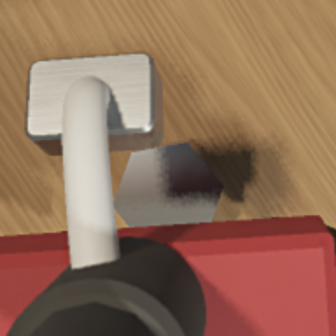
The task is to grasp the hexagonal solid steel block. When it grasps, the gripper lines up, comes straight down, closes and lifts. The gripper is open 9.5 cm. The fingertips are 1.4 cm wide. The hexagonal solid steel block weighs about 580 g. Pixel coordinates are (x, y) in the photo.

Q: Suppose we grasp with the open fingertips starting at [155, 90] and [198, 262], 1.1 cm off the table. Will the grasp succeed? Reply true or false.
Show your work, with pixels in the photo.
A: Way in: clear.
The fingers overlap it by 2.3 cm from their tips.
Width at the pads: 4.9 cm
Once gripped, the pads press on it head-on.
Weight: about 580 g
Center of mass: [171, 191], 0.4 cm horizontally from the middle of where it's gripped
The pads can hold that.
Answer: true
